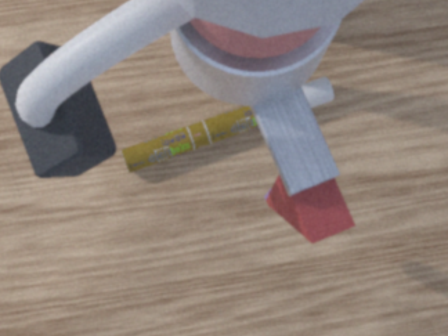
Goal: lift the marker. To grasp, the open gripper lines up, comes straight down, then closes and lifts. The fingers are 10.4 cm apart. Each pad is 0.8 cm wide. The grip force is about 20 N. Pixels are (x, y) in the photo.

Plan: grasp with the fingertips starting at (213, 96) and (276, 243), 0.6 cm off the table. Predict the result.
It's held firmly, and lifts cleanly.
